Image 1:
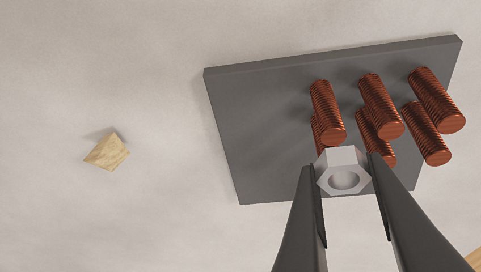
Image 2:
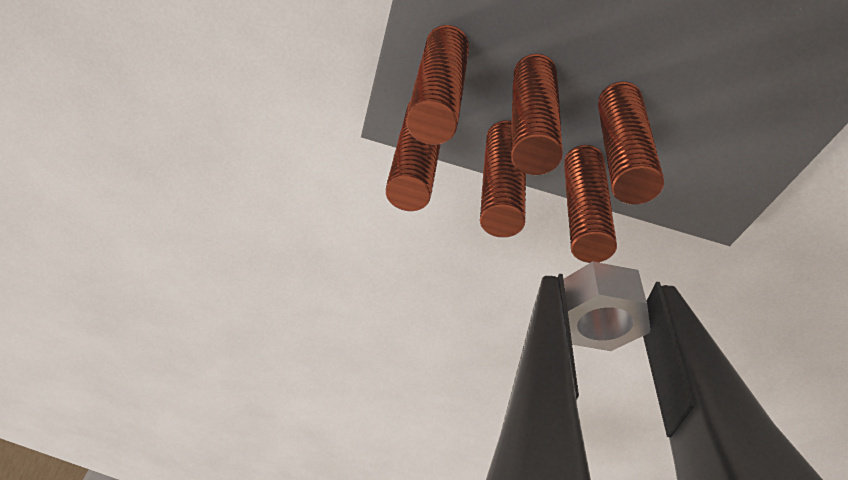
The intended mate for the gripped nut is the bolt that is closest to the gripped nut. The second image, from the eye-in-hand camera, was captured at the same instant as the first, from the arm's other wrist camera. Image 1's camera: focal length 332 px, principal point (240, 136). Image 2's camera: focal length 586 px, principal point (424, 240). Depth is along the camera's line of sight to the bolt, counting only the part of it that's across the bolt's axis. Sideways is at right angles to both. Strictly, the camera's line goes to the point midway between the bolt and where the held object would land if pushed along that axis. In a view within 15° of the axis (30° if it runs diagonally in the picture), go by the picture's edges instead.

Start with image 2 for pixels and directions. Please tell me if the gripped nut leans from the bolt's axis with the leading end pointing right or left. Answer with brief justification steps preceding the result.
Leading end at (598, 290)
10 mm back along its center line: (606, 330)
If it were straight, that would be at (603, 330)
The difference has a component of 2.9 px right
At about 5.49 px/mm, that's 2.9 / 5.49 = 0.5 mm
Its tail end leans asin(0.5 / 10) = 3° that way, so its leading end points left
Final answer: left
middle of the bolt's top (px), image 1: (333, 137)
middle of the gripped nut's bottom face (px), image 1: (340, 161)
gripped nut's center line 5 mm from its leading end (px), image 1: (342, 172)
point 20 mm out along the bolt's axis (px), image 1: (345, 179)
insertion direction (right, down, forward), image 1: [0.01, -0.70, 0.72]
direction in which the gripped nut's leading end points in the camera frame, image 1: [0.07, -0.71, 0.70]
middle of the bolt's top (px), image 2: (593, 248)
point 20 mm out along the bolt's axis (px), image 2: (602, 322)
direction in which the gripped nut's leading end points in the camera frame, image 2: [0.07, -0.71, 0.70]
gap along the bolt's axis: 11.8 mm
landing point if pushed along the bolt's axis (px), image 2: (594, 248)
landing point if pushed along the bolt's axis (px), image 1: (333, 137)
